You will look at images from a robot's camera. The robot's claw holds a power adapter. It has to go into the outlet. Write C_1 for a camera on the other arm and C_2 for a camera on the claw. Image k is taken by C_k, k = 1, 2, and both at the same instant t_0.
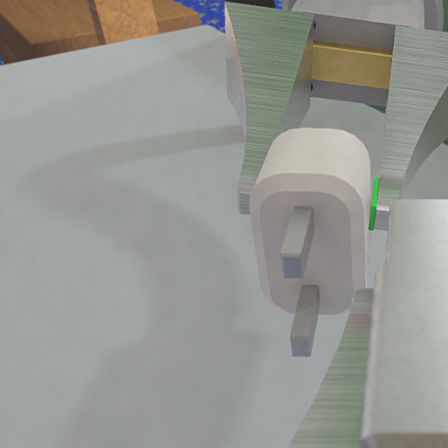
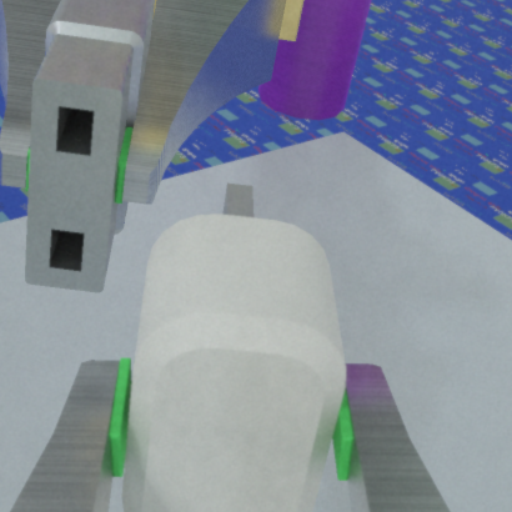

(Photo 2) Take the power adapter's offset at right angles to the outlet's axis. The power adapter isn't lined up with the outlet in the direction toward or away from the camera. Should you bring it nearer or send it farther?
Nearer

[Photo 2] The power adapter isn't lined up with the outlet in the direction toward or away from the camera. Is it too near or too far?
Too far

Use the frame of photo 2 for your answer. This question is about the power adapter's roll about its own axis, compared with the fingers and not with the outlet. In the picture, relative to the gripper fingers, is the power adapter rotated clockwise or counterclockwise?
It's rotated clockwise.

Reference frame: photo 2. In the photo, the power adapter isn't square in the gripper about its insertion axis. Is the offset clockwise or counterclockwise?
Clockwise

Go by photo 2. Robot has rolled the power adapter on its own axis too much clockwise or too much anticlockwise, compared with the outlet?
anticlockwise

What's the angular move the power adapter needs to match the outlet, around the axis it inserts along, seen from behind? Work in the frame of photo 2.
2 degrees clockwise
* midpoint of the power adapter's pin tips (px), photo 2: (228,257)
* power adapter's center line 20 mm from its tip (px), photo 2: (228,333)
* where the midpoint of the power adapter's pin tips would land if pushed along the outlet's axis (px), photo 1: (295,310)
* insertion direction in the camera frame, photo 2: [0.02, -0.54, 0.84]
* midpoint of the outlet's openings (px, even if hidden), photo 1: (425,279)
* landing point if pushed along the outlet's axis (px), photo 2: (228,256)
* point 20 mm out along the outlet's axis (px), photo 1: (424,222)

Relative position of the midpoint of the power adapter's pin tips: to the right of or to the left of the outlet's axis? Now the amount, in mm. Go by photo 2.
26.7 mm right

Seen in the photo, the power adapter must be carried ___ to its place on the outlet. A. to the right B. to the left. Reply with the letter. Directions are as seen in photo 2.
B
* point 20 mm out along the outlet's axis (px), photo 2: (49,264)
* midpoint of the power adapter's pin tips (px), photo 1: (295,309)
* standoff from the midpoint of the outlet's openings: 0.2 mm
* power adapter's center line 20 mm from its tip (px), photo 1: (309,251)
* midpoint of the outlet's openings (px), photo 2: (70,193)
